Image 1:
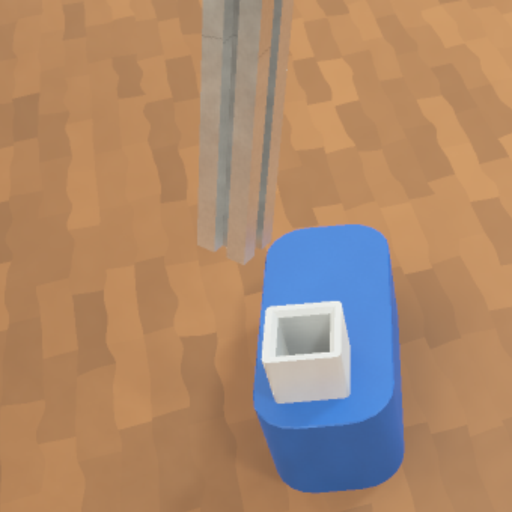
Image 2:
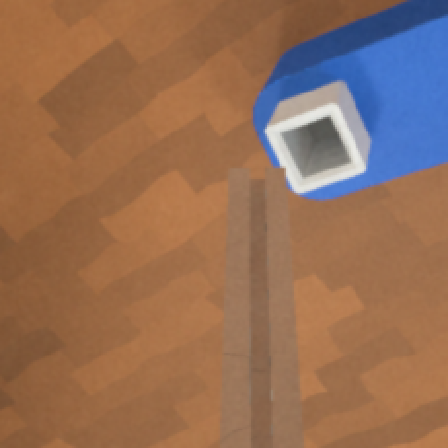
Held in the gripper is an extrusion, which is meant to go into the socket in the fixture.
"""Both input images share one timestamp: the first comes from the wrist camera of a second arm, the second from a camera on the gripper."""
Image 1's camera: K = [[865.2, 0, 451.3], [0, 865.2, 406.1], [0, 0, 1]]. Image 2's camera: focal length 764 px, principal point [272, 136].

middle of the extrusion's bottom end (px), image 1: [234, 242]
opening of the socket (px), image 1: [302, 331]
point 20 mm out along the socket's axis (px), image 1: [284, 262]
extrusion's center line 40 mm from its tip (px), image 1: [247, 34]
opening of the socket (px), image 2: [315, 149]
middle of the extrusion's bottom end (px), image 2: [257, 188]
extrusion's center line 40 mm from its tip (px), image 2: [260, 378]
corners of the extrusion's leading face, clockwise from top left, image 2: [228, 167], [285, 166], [285, 209], [230, 210]
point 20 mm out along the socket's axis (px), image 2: [300, 194]
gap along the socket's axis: 28.9 mm
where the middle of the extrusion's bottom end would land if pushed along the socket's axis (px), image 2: [285, 124]
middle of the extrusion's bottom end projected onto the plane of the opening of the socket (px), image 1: [267, 345]

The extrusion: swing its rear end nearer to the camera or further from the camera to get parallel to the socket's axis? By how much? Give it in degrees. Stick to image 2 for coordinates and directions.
nearer, 7.4°

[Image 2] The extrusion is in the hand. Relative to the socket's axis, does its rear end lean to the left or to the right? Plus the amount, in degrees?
right, 15.3°

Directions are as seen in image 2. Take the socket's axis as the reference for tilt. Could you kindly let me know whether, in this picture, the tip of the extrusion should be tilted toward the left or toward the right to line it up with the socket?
The tip should be tilted toward the right.

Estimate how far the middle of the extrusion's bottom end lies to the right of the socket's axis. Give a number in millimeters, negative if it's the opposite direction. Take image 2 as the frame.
-7.8

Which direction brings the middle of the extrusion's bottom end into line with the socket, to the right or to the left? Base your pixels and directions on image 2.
right

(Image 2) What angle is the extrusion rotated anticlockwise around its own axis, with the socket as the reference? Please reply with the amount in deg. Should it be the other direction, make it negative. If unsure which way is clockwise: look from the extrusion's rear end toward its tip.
-26.3

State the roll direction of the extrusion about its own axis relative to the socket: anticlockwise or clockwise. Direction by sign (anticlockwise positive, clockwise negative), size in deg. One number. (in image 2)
-26.3

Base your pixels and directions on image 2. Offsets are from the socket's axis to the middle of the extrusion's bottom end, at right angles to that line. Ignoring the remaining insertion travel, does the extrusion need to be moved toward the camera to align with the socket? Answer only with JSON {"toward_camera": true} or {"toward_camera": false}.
{"toward_camera": false}

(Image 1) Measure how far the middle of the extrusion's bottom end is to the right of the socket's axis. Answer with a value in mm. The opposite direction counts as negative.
-8.2

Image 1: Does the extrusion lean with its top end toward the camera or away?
away
